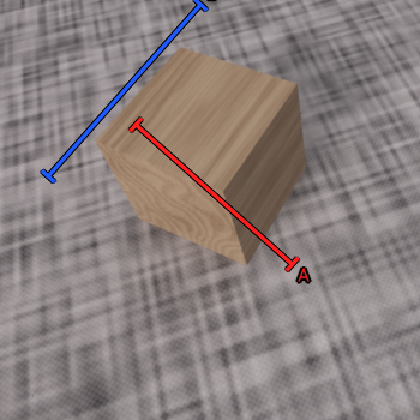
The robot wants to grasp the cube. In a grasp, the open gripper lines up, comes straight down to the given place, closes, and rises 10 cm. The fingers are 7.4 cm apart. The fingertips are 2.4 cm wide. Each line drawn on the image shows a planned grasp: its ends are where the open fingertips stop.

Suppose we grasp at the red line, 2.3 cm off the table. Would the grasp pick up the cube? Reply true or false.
true
